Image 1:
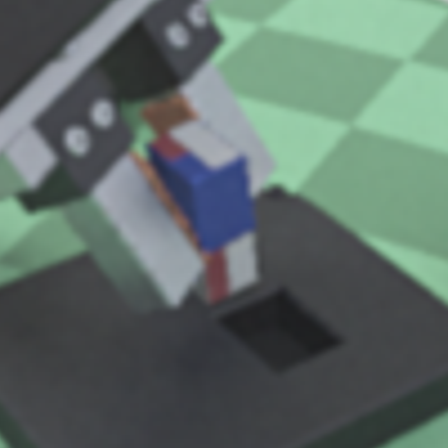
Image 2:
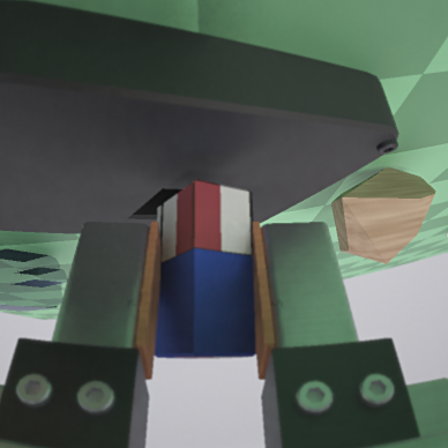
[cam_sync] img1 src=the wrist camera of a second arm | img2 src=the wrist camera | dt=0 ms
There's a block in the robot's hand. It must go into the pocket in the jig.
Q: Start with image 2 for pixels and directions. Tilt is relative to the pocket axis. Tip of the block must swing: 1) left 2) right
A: 1

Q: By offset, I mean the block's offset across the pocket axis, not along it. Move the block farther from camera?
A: Yes

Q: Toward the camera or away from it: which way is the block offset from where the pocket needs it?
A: Toward

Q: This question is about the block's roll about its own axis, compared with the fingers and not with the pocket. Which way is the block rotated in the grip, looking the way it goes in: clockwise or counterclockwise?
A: clockwise

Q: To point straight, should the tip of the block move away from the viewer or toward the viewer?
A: toward

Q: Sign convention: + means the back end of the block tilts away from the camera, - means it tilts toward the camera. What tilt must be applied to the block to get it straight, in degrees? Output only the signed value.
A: +4

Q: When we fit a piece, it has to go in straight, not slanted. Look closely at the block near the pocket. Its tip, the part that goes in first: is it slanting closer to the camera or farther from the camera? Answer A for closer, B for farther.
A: B

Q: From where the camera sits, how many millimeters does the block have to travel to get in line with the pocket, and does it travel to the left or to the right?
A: 5.2 mm, to the left

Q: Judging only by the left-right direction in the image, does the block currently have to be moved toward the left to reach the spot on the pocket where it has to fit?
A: Yes
